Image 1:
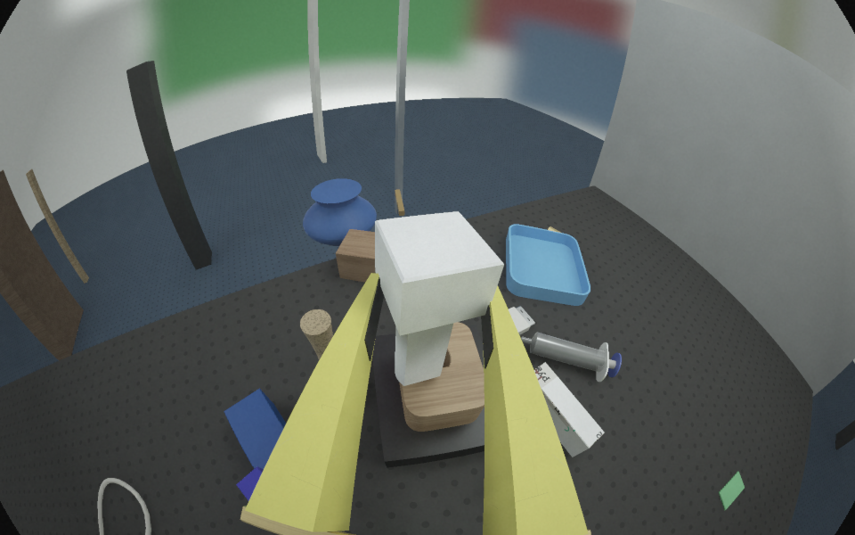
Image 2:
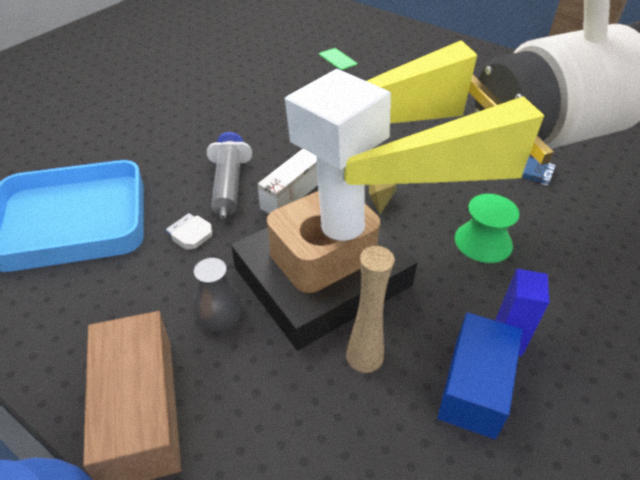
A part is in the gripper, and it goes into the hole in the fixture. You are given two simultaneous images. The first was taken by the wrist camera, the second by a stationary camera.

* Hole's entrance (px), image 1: [428, 358]
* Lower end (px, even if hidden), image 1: [417, 370]
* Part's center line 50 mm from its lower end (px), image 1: [424, 321]
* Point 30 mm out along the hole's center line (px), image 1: [431, 333]
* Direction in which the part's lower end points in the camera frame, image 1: [-0.10, 0.77, 0.63]
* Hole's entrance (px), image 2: [321, 229]
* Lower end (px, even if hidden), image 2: [343, 225]
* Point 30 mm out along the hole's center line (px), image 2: [321, 197]
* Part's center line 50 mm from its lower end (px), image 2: [340, 168]
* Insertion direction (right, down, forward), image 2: [-0.01, 0.70, 0.72]
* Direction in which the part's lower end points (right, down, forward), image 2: [0.06, 0.70, 0.71]
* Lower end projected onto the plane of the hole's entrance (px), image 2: [343, 231]
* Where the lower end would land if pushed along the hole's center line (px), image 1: [417, 374]
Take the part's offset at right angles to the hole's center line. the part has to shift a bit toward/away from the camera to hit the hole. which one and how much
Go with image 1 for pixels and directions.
away, 13.8 mm
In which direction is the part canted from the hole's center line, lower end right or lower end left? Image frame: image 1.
Left
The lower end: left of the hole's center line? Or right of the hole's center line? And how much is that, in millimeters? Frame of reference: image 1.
Left, 6.3 mm
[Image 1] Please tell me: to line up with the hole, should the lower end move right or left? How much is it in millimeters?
Right, 6.3 mm
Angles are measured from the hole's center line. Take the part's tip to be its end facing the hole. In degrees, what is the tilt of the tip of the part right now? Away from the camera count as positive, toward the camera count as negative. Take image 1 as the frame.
-4°
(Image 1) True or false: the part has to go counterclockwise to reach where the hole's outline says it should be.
False.
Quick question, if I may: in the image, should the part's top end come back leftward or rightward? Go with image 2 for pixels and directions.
It should come back 4° rightward.
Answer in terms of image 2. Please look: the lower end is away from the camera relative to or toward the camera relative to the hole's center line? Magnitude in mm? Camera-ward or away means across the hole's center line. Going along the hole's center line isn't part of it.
Toward, 0.8 mm
